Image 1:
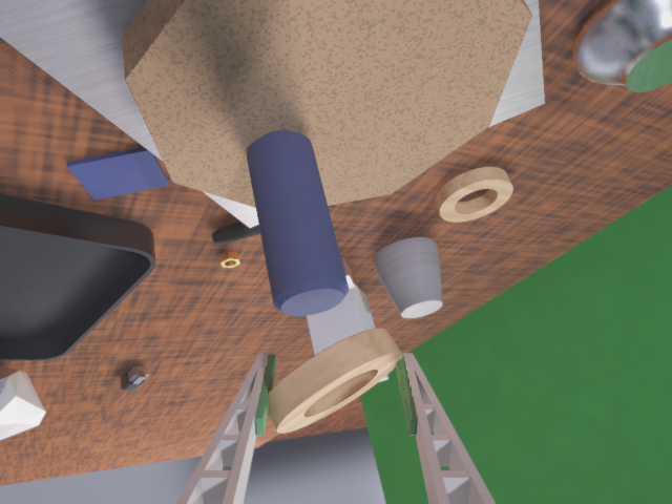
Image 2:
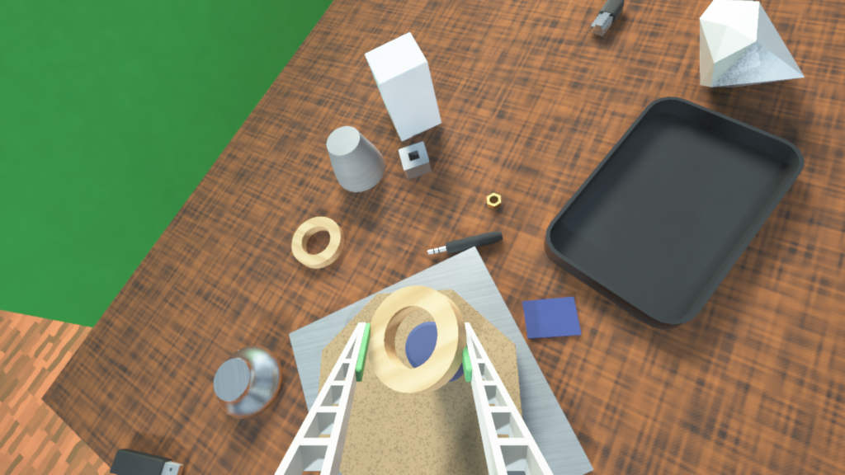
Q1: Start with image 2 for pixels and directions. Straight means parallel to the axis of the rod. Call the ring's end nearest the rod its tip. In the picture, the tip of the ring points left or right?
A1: right
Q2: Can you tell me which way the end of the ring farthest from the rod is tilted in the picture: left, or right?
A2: Left
